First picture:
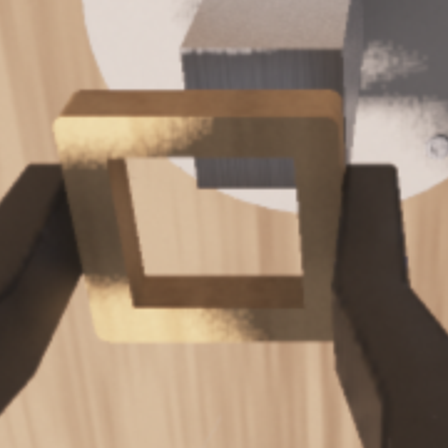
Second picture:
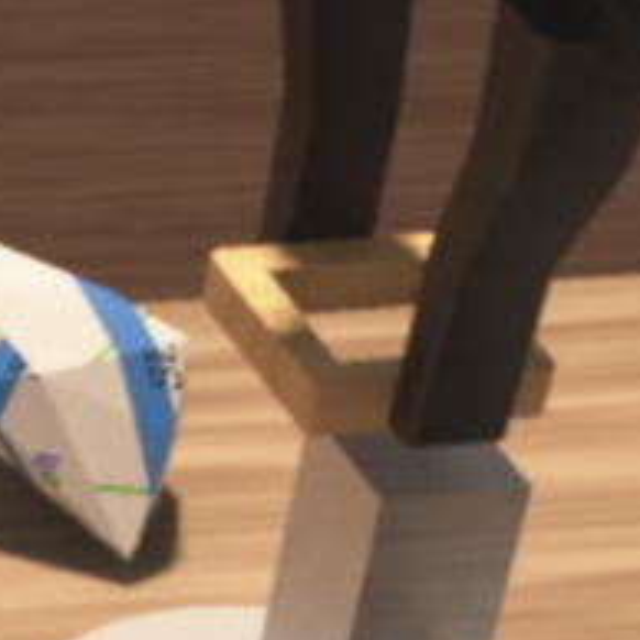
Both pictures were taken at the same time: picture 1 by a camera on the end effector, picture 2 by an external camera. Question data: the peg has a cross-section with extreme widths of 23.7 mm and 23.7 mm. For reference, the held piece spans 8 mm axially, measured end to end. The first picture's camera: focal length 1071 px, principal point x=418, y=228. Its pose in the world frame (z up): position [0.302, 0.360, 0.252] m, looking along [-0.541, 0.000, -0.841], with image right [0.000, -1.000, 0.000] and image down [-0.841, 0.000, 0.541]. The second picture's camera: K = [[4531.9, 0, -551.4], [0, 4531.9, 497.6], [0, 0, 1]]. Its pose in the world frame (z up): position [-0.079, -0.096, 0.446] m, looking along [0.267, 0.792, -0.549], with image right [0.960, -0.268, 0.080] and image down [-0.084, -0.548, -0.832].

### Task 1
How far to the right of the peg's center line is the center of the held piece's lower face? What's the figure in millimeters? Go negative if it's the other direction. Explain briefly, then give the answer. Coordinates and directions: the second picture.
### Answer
Leading end at x=370, y=358, peg at x=420, y=447
Gap along the axis ≈ 12.0 mm
Pushed straight on, it lands at x=354, y=428
Its miss has a component of 68.7 px left
Scale that way ≈ 7.12 px/mm
Offset = 68.7 / 7.12 = 9.6 mm
So: -9.6
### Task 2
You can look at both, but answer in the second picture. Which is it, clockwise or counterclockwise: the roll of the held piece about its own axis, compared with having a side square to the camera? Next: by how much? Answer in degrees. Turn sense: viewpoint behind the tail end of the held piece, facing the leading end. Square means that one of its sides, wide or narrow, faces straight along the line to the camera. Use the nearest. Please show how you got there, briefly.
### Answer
Across its leading end, its midline runs from x=250, y=368 to x=488, y=348
Square to the camera, that would run from x=240, y=330 to x=501, y=385
So it's rolled about 32° counterclockwise
So: 32° counterclockwise
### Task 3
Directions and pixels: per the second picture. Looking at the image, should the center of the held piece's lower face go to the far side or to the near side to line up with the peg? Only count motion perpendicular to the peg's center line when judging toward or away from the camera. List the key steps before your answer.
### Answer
The second picture: leading end at x=370, y=358, peg at x=420, y=447
The first picture: leading end at x=219, y=205, peg at x=267, y=121
Let g be the gap along the axis, d the offset away from the second picture's camera, and s the offset to the right in the second picture
s ≈ -9.7 mm
In the second picture it looks 10.9 mm out along the axis: 0.86 g + 0.51 d = 10.9
In the first picture it looks -3.6 mm across the axis (right is positive): -0.97 d + 0.26 s = -3.6
Solving: g = 12.0 mm, d = 1.1 mm
So: near side
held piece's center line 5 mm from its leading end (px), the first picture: x=213, y=223
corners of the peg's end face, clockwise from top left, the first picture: x=179, y=48, x=342, y=48, x=348, y=188, x=197, y=188
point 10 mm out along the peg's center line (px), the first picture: x=258, y=153
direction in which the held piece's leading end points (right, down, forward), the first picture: [0.00, -0.54, 0.84]
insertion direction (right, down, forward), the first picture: [0.00, -0.54, 0.84]
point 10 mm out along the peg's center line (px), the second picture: x=434, y=388
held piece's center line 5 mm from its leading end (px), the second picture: x=376, y=328
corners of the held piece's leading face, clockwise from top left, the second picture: x=197, y=300, x=430, y=281, x=547, y=417, x=305, y=439
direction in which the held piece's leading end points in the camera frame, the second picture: [-0.08, 0.83, 0.55]
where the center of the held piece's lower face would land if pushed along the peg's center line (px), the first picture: x=231, y=165
